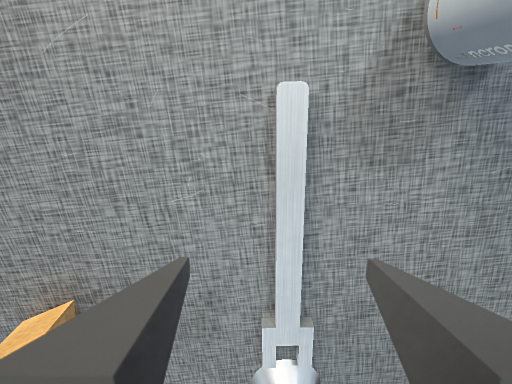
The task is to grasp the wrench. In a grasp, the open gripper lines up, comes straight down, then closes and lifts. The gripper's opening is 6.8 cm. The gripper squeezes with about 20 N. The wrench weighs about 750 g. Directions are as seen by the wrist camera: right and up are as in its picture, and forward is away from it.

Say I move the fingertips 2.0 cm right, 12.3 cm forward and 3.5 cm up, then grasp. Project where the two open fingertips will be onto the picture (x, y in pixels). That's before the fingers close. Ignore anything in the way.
[249, 183] and [332, 184]

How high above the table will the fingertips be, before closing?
0.8 cm

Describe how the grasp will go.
It swings in the fingers, since they grip too far from its center of mass.

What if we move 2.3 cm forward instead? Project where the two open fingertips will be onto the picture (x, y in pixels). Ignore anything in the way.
[201, 252] and [347, 254]

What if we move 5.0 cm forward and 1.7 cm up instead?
[210, 212] and [332, 213]

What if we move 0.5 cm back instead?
[186, 269] and [371, 270]

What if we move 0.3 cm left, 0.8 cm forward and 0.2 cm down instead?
[187, 264] and [352, 265]
